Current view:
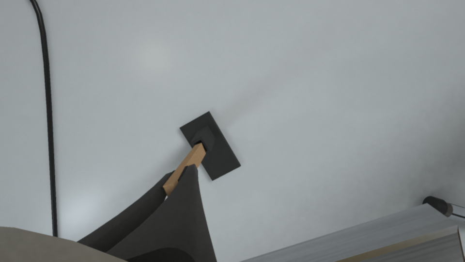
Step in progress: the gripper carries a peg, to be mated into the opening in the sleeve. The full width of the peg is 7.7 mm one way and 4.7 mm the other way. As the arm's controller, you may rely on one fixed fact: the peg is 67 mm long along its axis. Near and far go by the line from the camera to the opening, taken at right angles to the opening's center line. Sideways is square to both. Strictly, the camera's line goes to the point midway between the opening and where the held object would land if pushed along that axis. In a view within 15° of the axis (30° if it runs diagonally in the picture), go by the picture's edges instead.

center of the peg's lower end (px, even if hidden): (200, 149)
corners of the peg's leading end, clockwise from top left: (196, 145), (201, 143), (205, 152), (200, 154)
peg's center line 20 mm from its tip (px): (194, 158)
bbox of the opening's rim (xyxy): [193, 139, 207, 154]
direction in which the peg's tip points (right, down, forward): [0.06, -0.21, 0.98]
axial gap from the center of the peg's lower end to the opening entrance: 2 mm
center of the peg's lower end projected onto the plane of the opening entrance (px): (201, 148)
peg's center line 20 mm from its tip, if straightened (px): (195, 159)
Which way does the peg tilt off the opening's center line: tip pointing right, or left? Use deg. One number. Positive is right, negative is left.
3
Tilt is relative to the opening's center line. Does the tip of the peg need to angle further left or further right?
Further left
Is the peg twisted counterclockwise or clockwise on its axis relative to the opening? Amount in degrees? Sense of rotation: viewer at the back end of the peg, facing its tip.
8 deg clockwise
